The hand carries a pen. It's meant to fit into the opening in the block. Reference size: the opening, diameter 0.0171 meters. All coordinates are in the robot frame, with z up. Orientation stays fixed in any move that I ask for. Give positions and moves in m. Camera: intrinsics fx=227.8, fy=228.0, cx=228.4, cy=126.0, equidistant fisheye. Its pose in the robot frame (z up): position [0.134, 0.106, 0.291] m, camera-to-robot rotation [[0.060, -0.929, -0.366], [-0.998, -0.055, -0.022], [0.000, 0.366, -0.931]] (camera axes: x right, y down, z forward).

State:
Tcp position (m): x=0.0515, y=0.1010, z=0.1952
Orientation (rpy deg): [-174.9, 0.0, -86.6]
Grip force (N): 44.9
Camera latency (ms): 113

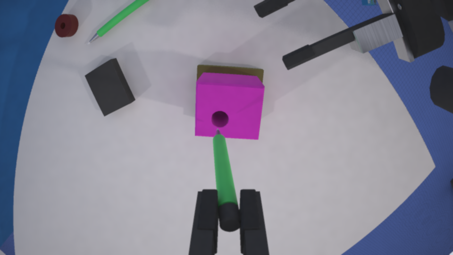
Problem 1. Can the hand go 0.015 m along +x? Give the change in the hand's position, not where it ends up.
x=0.0150, y=0.0000, z=0.0000
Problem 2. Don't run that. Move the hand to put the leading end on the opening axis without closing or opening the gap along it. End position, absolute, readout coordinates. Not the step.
x=0.0576, y=0.0995, z=0.1952
